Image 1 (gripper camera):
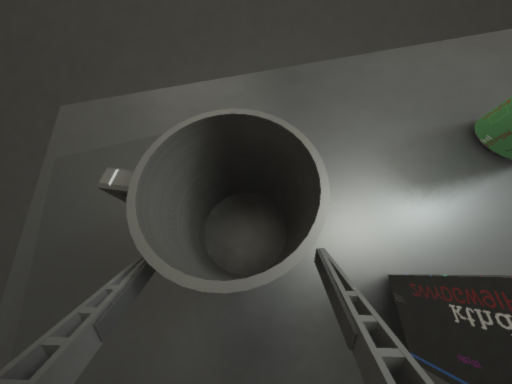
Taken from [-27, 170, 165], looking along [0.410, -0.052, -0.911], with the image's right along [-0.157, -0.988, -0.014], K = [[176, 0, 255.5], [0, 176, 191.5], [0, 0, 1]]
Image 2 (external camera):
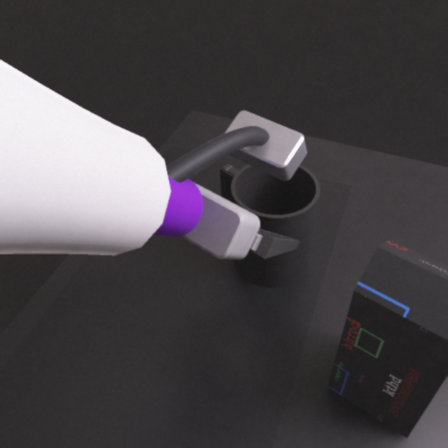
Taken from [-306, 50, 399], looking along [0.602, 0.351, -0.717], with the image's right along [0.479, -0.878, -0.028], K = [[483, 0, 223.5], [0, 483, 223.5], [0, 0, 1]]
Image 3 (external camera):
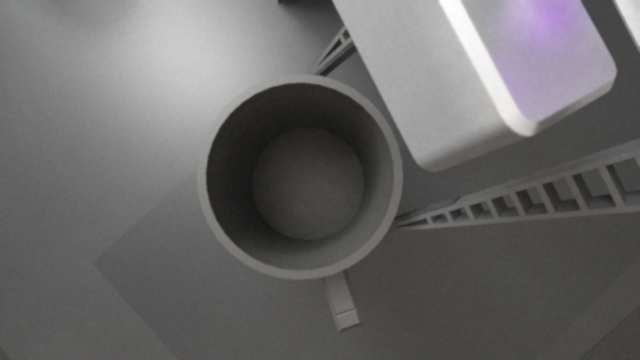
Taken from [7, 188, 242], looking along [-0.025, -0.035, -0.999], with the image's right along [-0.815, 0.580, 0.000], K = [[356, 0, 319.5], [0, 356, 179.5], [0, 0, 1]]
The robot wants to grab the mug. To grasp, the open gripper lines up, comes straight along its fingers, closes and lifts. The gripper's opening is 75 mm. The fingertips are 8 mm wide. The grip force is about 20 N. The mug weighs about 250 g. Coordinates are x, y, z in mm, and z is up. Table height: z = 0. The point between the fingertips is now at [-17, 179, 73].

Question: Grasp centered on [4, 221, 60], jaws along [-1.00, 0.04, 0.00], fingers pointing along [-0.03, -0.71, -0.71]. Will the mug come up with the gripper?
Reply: Yes
